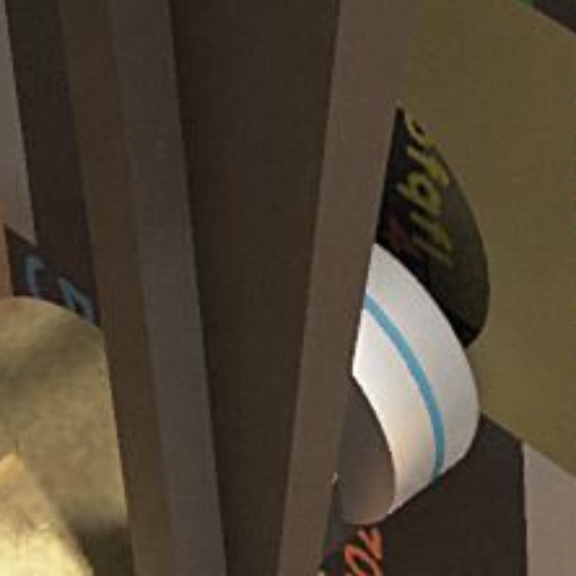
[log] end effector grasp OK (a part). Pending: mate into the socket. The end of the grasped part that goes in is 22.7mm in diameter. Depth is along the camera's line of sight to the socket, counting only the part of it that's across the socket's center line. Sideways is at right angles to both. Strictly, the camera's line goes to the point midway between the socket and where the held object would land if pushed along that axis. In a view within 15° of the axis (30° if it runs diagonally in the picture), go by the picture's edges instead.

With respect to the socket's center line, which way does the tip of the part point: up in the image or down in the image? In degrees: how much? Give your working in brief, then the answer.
Tip at (383, 339)
30 mm back along its center line: (101, 547)
If it were straight, that would be at (93, 526)
The difference has a component of 22.4 px down in the image
At about 13.12 px/mm, that's 22.4 / 13.12 = 1.7 mm
Its rear end leans asin(1.7 / 30) = 3° that way, so its tip points up in the image
Final answer: up, 3°
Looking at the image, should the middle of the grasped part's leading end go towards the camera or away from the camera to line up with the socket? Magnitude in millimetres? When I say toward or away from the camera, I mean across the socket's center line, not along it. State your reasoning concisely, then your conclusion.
Tip at (383, 339), socket at (377, 210)
Gap along the axis ≈ 0.8 mm
Pushed straight in, it lands at (391, 334)
Its miss has a component of 53.6 px away from the camera
Scale that way ≈ 6.15 px/mm
Offset = 53.6 / 6.15 = 8.7 mm
Final answer: towards, 8.7 mm
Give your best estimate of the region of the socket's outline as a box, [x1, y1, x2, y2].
[269, 64, 489, 354]
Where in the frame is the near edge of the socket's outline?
(446, 163)
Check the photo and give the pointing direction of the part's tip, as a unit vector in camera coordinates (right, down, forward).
[0.71, -0.48, 0.52]
